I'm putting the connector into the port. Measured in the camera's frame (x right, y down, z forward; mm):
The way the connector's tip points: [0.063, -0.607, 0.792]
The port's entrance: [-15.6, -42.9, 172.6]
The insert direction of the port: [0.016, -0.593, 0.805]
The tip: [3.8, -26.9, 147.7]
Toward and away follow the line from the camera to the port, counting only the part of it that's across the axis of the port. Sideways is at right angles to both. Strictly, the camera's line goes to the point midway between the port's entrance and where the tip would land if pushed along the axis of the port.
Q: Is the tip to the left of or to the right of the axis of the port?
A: Right
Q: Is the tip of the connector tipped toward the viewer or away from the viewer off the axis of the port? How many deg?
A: 1° toward
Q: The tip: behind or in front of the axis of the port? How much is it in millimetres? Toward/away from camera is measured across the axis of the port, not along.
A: 4.3 mm in front
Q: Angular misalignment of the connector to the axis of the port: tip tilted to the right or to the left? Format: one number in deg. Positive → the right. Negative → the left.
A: 3
